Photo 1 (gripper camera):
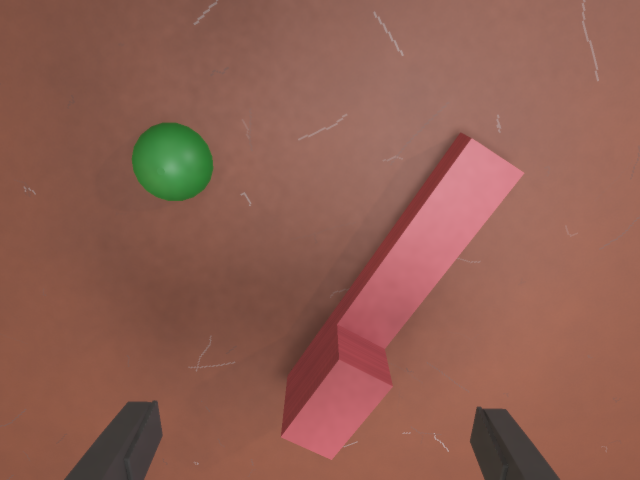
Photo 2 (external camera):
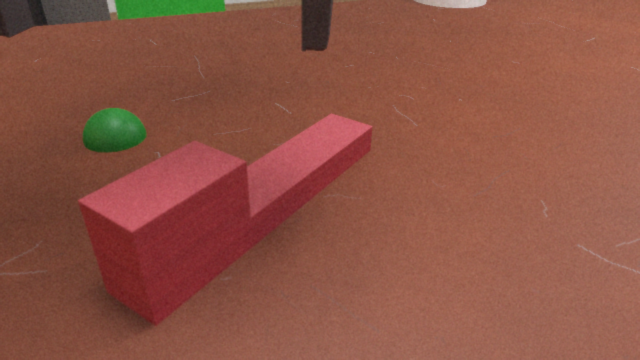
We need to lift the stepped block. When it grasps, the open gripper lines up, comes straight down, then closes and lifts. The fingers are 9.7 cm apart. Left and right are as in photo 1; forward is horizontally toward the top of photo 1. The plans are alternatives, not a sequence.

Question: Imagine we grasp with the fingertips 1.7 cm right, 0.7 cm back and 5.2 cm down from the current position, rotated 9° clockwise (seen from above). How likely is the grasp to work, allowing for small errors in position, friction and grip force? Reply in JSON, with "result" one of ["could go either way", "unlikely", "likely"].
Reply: {"result": "could go either way"}

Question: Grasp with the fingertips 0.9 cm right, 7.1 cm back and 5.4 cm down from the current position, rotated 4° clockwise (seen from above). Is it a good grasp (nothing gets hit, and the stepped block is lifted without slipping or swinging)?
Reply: No.

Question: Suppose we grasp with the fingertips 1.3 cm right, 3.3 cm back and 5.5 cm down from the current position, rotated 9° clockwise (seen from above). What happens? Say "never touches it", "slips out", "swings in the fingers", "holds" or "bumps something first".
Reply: holds

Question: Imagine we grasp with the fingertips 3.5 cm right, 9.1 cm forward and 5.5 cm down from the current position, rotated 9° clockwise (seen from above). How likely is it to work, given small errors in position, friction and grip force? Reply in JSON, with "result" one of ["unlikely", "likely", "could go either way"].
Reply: {"result": "unlikely"}

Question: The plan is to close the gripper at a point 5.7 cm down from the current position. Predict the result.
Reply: A finger catches its edge, and pushes it aside.

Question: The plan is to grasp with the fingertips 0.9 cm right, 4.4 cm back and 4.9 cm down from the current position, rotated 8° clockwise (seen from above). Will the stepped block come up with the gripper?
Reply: Yes

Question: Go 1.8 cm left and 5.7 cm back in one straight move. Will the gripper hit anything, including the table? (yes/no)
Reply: no
